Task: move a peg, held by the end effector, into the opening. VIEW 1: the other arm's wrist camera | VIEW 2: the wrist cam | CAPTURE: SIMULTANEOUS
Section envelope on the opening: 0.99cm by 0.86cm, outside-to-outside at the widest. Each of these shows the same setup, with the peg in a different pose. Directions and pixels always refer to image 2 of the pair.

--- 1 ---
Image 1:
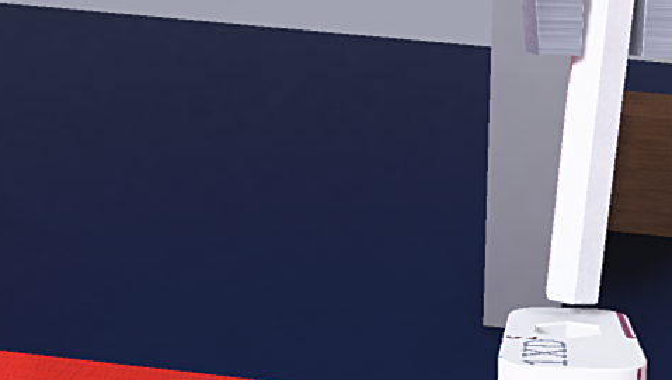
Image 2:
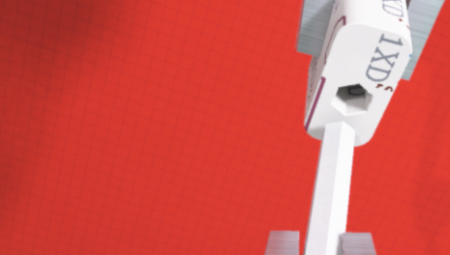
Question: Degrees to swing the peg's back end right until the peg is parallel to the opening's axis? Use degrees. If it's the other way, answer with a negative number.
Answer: 4
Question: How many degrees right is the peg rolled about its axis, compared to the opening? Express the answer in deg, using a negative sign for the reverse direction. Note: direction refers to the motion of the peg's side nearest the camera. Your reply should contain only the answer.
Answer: -3
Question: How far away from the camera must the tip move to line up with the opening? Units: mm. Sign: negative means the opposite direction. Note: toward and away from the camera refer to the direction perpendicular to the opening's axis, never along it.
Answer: -8
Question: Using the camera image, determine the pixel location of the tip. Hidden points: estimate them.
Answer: [338, 132]
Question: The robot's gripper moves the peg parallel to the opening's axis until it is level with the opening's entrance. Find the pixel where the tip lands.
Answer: [338, 125]

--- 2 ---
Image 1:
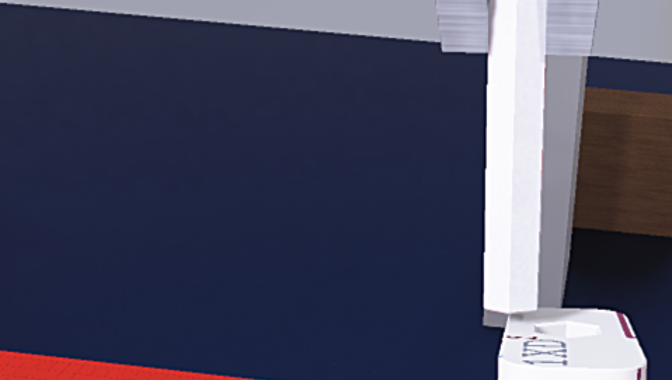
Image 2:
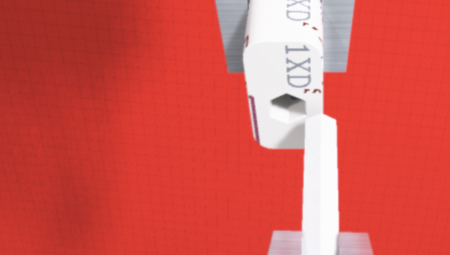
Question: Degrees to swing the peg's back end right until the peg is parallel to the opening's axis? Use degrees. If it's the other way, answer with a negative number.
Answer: 1
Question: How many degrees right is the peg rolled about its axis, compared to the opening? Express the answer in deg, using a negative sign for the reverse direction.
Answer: 2
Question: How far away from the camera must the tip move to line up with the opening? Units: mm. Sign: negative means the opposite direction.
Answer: -3
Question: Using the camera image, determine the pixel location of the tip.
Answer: [320, 125]
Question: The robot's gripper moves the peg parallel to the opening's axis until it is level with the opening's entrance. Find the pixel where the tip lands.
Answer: [320, 118]

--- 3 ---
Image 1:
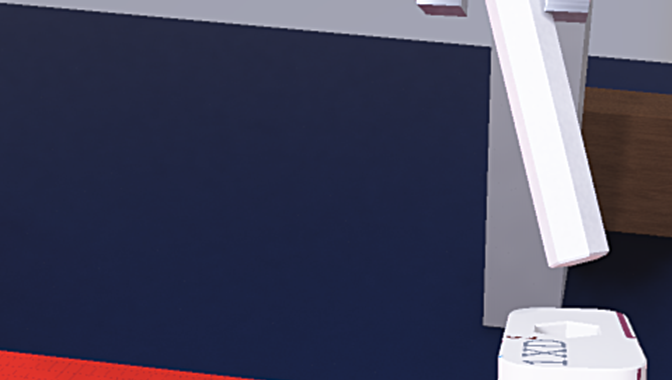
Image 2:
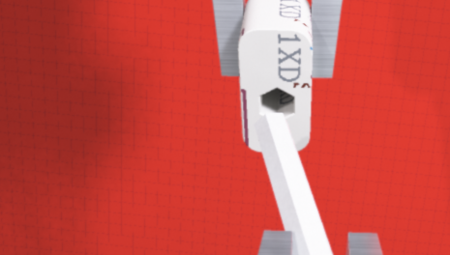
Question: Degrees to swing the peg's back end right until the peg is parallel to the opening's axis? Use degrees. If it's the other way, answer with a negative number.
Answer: -16
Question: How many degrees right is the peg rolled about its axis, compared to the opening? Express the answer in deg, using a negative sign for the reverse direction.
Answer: -19
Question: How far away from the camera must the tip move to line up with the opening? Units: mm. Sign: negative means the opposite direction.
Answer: 1
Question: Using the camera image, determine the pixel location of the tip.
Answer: [270, 123]
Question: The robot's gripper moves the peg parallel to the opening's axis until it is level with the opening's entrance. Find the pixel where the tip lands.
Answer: [272, 102]

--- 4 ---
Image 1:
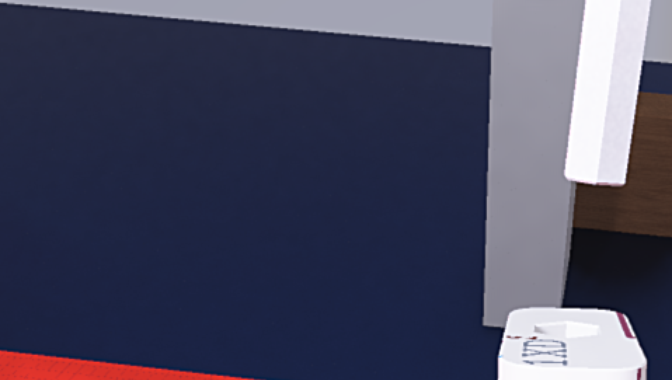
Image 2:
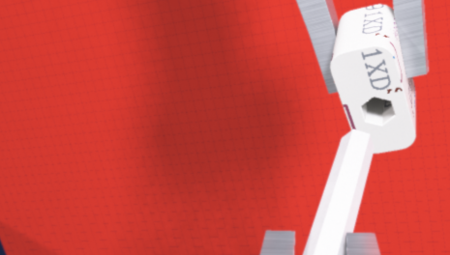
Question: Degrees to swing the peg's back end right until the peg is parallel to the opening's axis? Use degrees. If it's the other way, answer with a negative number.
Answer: 6
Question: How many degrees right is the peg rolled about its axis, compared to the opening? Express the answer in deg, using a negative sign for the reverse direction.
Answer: -1
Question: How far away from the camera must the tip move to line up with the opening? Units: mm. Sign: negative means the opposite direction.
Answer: 5
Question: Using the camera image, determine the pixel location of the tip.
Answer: [358, 142]
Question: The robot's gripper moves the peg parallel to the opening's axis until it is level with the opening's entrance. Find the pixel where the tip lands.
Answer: [363, 95]

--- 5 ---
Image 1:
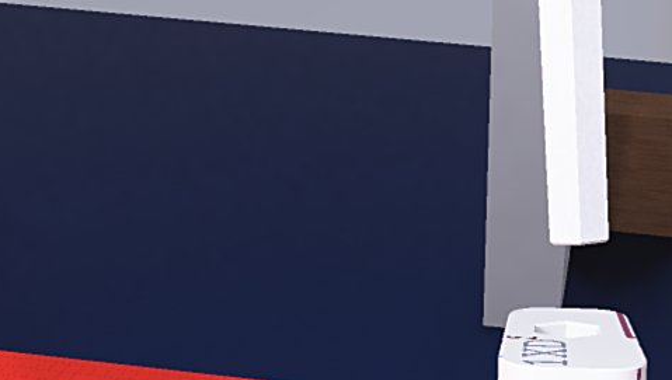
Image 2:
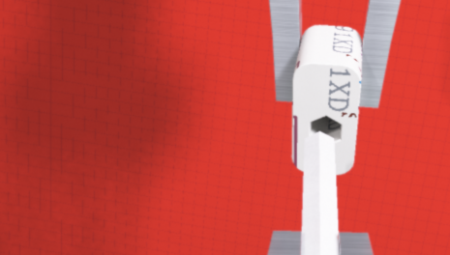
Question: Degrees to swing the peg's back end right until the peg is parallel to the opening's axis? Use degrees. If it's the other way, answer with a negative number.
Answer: -4
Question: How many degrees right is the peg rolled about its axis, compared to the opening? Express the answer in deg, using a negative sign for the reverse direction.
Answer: -1
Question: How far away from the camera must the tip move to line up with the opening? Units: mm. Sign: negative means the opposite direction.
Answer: 4
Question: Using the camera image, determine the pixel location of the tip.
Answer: [319, 144]
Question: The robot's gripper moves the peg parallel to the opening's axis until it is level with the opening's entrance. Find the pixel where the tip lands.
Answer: [322, 117]
